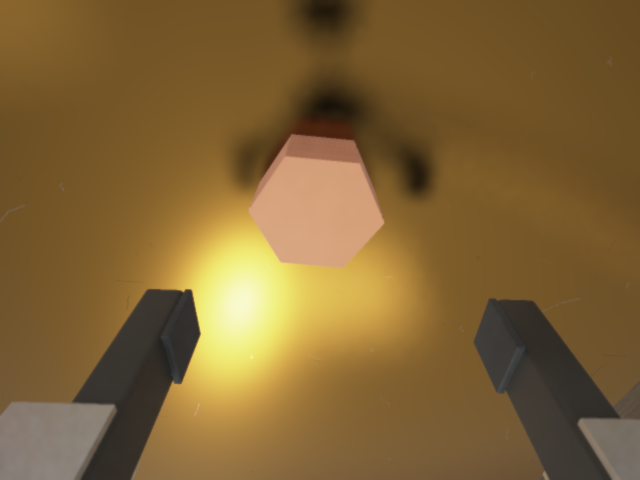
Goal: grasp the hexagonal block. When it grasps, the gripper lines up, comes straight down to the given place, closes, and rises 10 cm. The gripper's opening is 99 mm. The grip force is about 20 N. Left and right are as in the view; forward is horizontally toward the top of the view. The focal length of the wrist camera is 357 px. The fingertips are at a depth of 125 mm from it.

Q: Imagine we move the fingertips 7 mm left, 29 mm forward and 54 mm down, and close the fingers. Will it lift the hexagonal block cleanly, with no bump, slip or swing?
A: Yes.
